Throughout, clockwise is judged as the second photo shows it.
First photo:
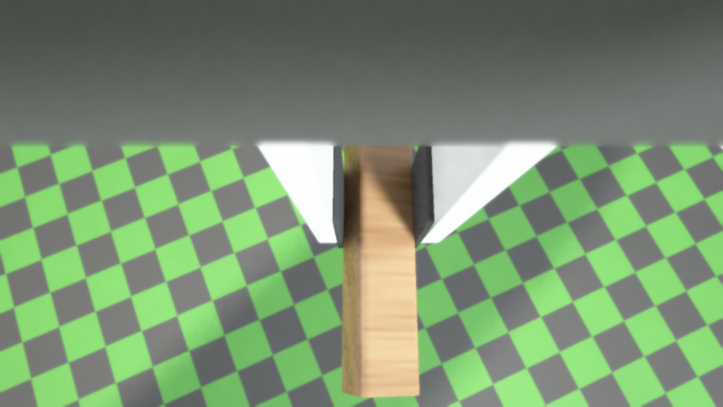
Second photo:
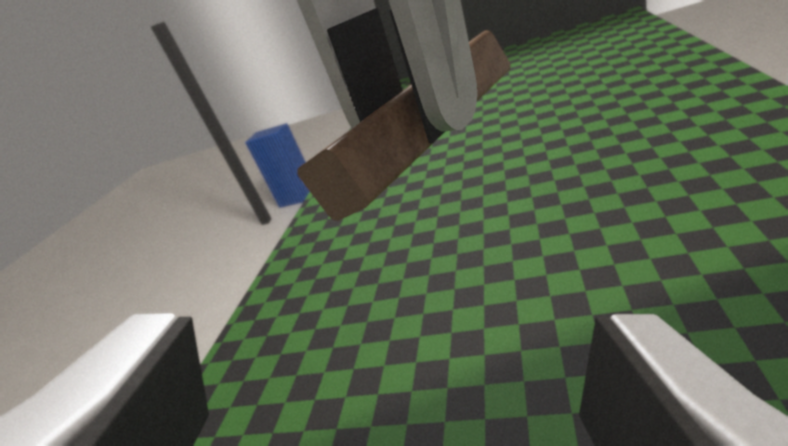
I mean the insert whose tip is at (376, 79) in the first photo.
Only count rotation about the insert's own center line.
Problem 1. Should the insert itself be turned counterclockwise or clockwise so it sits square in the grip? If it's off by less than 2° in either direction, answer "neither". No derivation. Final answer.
clockwise
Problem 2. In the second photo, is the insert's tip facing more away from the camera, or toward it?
toward
